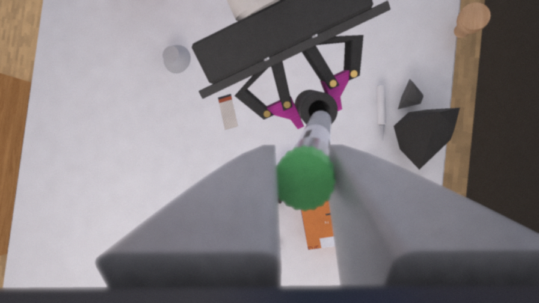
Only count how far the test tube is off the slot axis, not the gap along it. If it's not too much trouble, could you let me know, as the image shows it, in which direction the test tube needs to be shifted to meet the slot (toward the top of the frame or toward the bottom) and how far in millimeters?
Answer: Toward the top of the frame, 3.6 mm
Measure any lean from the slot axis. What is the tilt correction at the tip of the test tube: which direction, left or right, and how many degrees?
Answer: Left, 11°
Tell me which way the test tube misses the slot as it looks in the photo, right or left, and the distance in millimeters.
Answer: Left, 2.8 millimeters
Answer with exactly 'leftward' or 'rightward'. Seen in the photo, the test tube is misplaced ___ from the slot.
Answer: leftward
